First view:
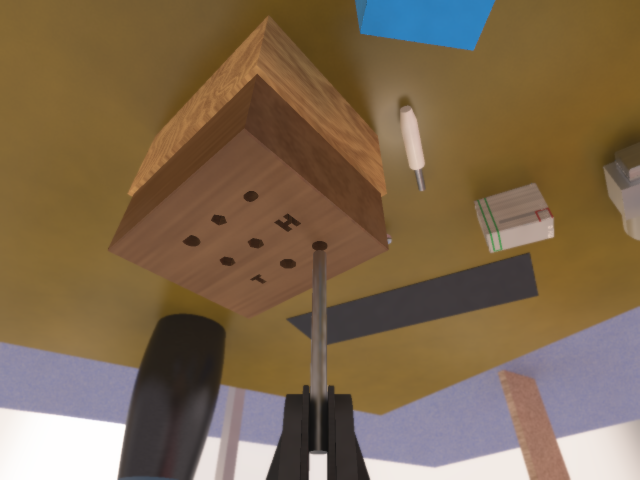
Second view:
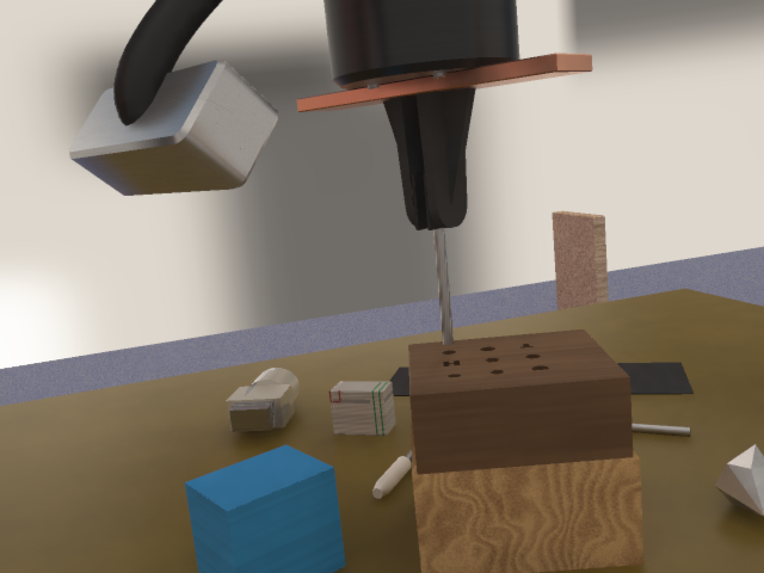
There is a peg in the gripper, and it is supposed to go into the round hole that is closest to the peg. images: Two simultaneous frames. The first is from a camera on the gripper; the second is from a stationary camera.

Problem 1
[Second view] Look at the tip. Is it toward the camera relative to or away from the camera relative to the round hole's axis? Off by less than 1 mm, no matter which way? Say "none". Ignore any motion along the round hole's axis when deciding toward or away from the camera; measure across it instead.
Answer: none
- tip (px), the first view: (319, 254)
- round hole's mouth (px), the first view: (319, 246)
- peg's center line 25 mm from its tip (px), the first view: (319, 316)
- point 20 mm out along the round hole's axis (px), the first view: (319, 292)
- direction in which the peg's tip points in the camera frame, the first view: [0.01, -0.76, 0.65]
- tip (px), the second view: (448, 343)
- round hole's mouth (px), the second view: (449, 352)
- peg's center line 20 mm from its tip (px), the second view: (444, 297)
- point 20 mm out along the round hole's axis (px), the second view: (445, 306)
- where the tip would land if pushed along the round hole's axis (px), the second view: (449, 352)
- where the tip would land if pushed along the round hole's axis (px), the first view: (319, 246)
